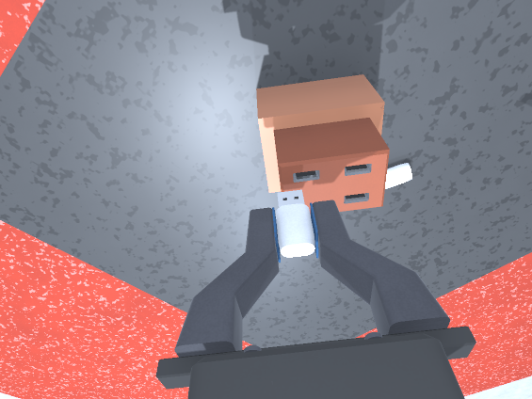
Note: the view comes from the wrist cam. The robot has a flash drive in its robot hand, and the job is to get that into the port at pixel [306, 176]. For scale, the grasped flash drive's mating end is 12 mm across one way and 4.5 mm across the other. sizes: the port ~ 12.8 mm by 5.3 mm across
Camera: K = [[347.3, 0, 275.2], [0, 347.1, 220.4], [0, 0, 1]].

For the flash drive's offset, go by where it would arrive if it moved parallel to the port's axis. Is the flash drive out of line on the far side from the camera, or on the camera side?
On the far side from the camera, 5.4 mm.
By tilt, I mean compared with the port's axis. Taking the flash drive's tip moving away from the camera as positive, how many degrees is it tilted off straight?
-3°
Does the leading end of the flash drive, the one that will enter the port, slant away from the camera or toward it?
toward
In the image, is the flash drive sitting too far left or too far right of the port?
Left
